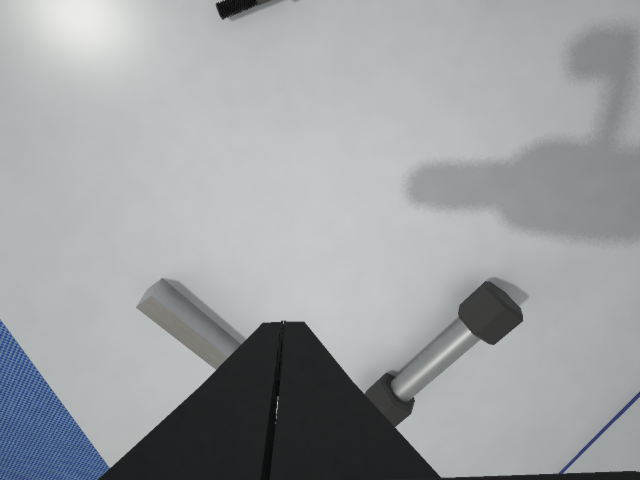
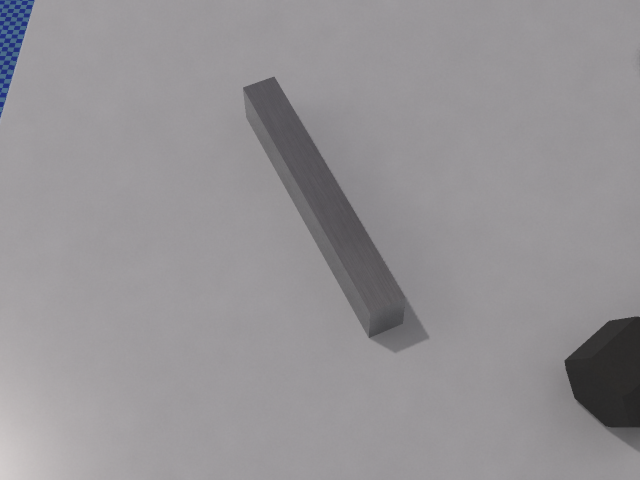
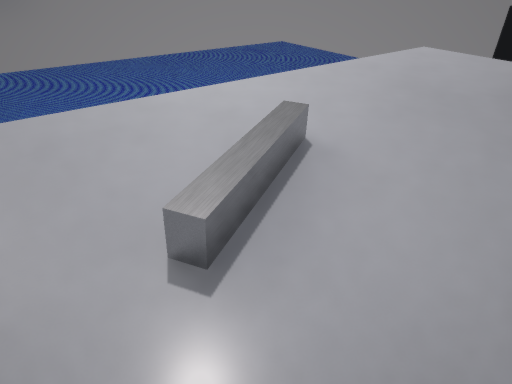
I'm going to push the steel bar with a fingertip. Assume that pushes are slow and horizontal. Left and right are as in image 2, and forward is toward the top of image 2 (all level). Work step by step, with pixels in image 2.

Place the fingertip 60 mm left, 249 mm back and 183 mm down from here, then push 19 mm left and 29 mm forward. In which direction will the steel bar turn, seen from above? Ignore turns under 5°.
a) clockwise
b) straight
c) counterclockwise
Center of mass: [318, 199]
Path: [442, 352] to [400, 300]
The line of the push goes through the center of mass.
That leaves almost no lever to turn it.
Answer: b
